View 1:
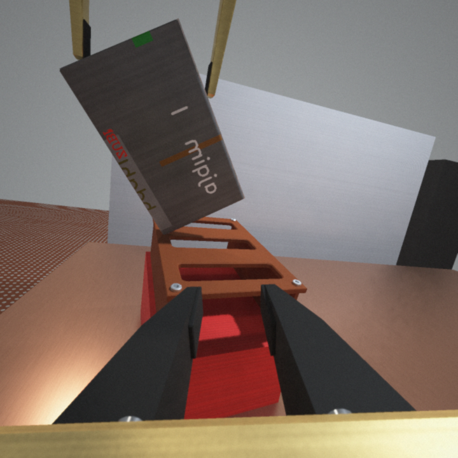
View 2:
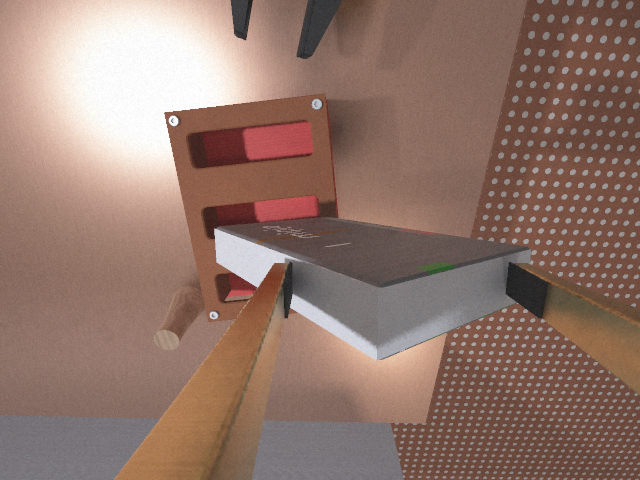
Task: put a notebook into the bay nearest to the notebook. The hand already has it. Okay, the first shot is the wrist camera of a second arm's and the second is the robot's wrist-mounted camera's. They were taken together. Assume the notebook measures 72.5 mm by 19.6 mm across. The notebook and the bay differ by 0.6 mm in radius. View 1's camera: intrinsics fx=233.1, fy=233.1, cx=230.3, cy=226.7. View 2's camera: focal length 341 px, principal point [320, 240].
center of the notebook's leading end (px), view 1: [202, 212]
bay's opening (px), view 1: [214, 242]
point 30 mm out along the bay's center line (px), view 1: [221, 209]
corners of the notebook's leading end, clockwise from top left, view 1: [163, 225], [238, 191], [244, 198], [163, 235]
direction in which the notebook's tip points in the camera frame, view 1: [0.35, 0.79, 0.50]
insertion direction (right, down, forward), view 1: [-0.21, 0.92, 0.33]
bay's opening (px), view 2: [261, 217]
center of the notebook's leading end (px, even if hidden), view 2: [278, 237]
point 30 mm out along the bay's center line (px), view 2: [252, 228]
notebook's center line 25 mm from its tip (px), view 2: [301, 244]
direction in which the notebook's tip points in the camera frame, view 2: [-0.57, -0.14, 0.81]
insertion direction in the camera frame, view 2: [0.00, -0.25, 0.97]
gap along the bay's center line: 23.2 mm
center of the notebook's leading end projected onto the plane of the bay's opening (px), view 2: [283, 228]
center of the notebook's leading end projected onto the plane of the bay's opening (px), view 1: [198, 237]

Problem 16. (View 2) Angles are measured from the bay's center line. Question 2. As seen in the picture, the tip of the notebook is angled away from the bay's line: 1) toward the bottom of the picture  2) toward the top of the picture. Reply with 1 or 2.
1

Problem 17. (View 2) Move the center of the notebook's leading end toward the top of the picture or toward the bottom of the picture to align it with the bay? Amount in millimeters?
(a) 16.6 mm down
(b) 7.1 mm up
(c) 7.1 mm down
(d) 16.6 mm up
b

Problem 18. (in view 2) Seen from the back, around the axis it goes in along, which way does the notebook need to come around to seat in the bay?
Counterclockwise

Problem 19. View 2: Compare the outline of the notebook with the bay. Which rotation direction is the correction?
Counterclockwise

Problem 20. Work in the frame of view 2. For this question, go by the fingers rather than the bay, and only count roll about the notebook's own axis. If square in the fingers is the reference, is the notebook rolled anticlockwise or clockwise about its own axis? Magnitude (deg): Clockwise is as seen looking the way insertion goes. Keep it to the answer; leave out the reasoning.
1 degree anticlockwise
